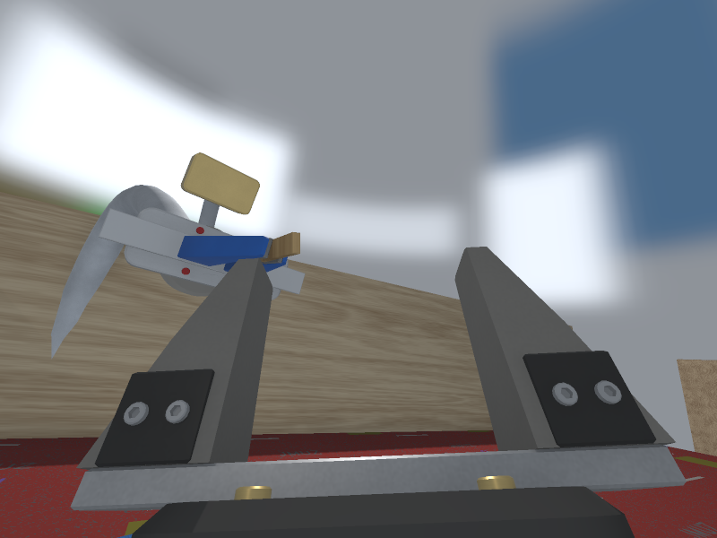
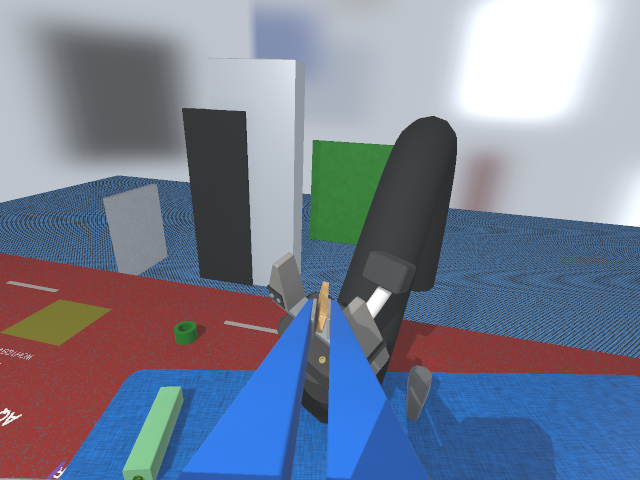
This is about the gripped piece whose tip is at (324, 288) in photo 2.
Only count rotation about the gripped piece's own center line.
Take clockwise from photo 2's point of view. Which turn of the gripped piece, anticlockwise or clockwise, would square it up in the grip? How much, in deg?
15° anticlockwise
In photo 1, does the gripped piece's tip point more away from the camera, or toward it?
Toward
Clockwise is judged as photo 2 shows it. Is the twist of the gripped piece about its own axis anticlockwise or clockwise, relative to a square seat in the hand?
Clockwise
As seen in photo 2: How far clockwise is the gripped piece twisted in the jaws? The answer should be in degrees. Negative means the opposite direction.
15
